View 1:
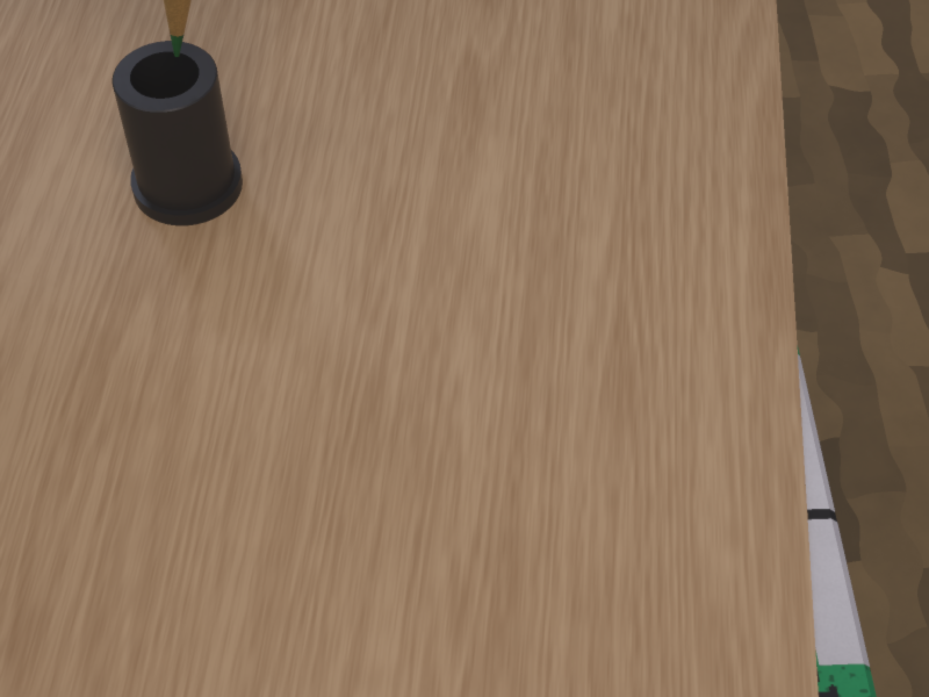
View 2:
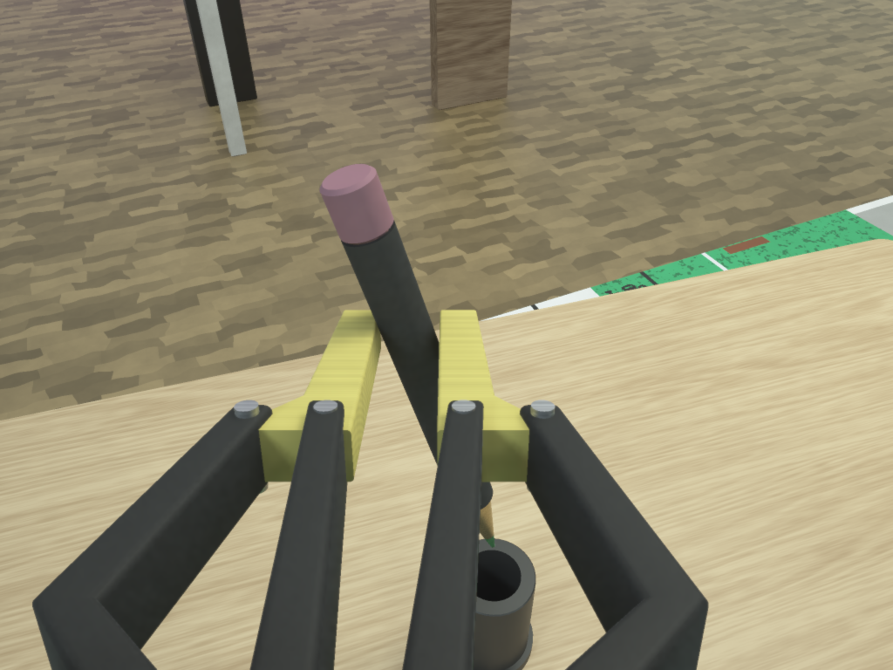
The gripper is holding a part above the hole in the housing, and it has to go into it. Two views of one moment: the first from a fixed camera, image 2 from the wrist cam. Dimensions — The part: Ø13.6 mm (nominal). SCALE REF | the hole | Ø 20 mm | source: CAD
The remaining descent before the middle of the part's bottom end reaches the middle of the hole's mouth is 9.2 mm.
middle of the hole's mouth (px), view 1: (164, 74)
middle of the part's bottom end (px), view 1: (176, 55)
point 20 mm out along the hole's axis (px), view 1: (153, 20)
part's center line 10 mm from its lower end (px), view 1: (177, 23)
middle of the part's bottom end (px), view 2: (492, 545)
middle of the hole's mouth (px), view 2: (492, 574)
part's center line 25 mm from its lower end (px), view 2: (475, 502)
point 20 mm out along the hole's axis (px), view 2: (495, 542)
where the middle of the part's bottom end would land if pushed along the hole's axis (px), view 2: (491, 560)
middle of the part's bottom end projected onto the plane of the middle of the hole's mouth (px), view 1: (181, 79)

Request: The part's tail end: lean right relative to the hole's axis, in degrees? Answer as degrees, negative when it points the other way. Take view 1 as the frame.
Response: 10.5

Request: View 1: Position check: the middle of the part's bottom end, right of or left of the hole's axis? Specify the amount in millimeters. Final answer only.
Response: right, 4 mm

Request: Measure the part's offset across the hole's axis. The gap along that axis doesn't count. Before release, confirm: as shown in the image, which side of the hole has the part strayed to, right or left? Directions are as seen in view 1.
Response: Right

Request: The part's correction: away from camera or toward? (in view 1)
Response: Away from the camera.

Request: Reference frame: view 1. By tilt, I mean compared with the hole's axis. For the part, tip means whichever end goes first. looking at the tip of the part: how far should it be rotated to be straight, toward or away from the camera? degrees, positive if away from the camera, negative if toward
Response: +11.3°
